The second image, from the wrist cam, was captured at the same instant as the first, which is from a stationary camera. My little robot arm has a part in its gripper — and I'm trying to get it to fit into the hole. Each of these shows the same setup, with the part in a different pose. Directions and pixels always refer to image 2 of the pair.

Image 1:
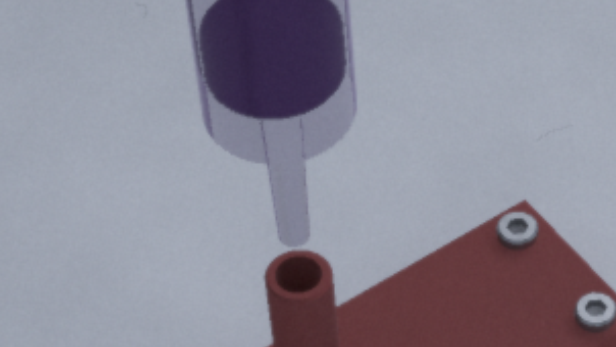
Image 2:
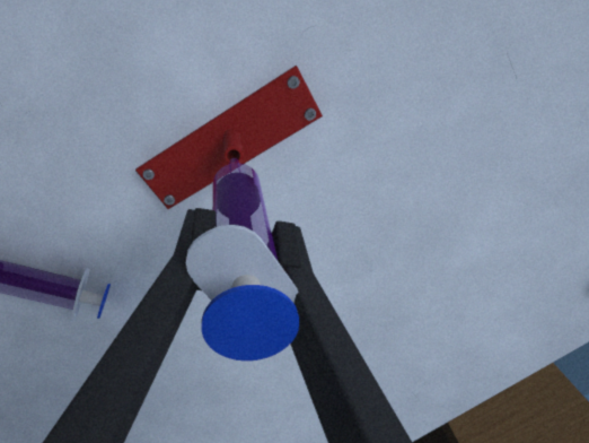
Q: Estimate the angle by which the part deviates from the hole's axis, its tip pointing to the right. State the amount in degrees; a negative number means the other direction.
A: 0

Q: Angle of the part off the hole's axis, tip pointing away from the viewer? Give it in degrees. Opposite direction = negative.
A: 0

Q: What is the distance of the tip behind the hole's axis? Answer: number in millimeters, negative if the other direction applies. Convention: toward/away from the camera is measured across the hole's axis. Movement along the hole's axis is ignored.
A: 0

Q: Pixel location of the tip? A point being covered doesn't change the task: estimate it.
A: (234, 162)

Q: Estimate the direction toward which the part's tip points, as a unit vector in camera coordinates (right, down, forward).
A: [-0.06, -0.50, 0.86]

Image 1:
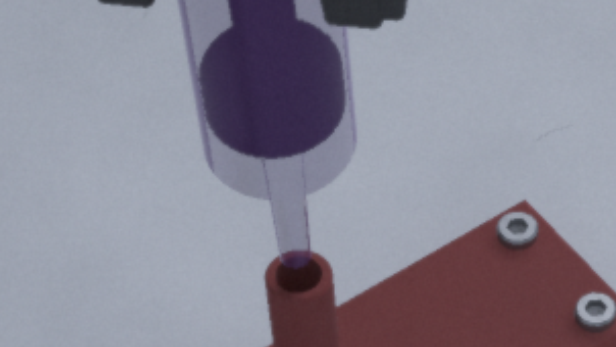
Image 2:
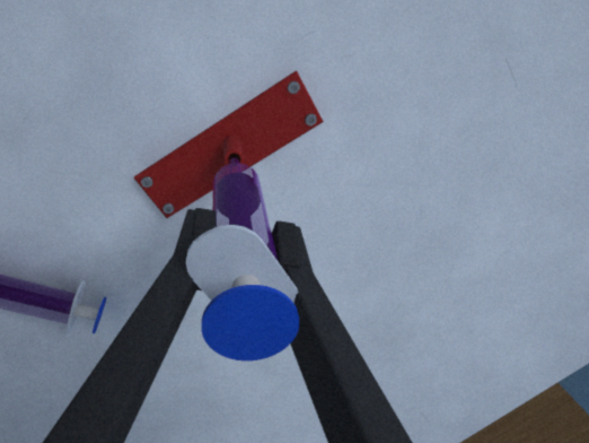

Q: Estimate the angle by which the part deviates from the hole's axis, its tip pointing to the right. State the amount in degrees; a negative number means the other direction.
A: 1

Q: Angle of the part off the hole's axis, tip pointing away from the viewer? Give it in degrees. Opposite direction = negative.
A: -3

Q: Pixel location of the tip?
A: (234, 162)

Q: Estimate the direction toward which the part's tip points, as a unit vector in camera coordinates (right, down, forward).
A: [-0.06, -0.50, 0.86]

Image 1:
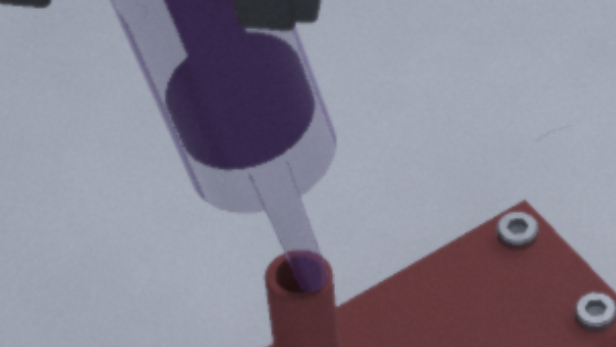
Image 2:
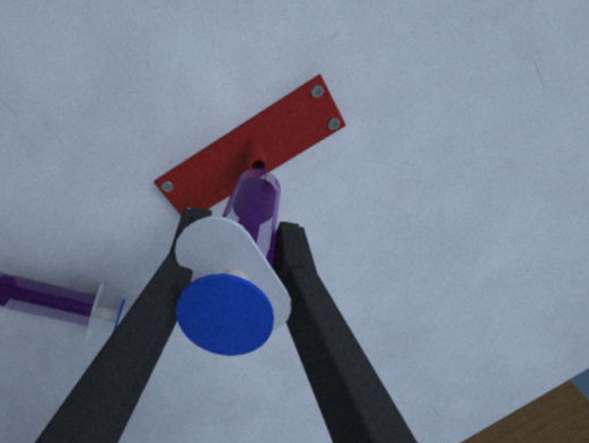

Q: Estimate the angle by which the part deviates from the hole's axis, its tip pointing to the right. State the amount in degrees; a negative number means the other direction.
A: 10

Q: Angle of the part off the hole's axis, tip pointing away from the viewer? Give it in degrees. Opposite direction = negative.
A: 5

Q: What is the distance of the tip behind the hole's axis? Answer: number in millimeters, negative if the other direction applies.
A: 2

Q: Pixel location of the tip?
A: (262, 171)

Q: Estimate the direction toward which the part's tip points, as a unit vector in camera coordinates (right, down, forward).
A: [0.13, -0.45, 0.89]

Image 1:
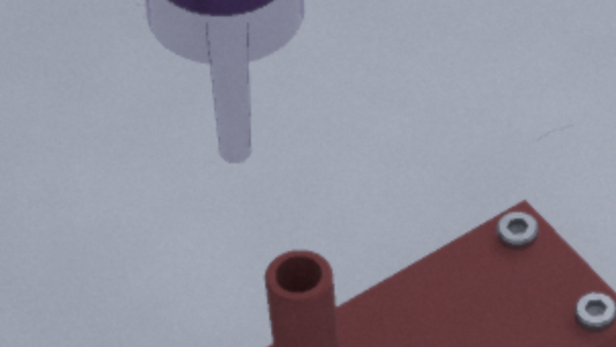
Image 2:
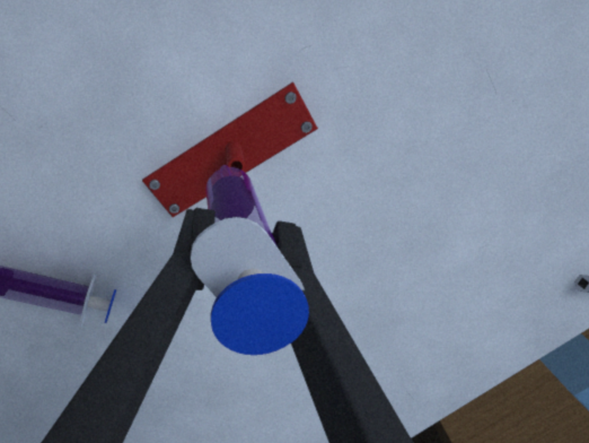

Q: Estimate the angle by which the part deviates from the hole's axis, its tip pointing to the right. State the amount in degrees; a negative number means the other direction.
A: -3

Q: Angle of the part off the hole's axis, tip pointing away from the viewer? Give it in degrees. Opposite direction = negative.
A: 2

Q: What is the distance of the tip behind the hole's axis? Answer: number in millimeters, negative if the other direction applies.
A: -7

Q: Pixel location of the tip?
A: (224, 169)

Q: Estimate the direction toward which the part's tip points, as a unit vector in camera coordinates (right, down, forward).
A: [-0.13, -0.45, 0.88]

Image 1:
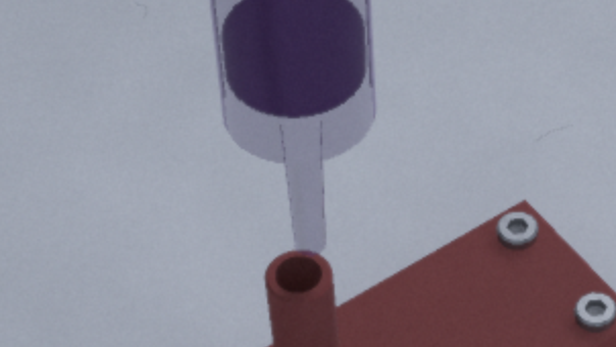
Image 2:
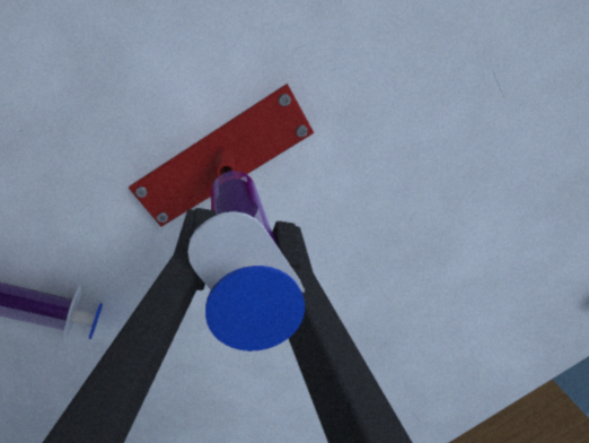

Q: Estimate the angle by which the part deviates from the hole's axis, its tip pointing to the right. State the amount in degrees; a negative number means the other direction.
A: -1

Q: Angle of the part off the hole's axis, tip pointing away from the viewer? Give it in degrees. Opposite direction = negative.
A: 3

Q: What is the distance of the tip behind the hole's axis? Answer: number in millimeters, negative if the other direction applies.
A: 0

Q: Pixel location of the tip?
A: (230, 175)

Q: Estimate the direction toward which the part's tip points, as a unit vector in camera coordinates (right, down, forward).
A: [-0.09, -0.41, 0.91]
